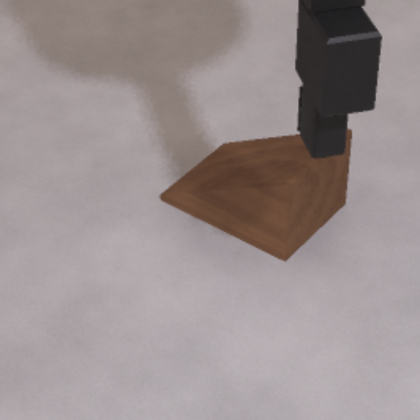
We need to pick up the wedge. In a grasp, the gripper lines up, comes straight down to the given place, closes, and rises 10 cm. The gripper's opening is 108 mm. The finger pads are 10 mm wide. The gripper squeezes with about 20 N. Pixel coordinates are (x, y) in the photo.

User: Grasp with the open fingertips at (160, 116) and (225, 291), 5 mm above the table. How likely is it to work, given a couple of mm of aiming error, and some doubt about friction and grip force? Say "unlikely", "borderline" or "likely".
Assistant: unlikely
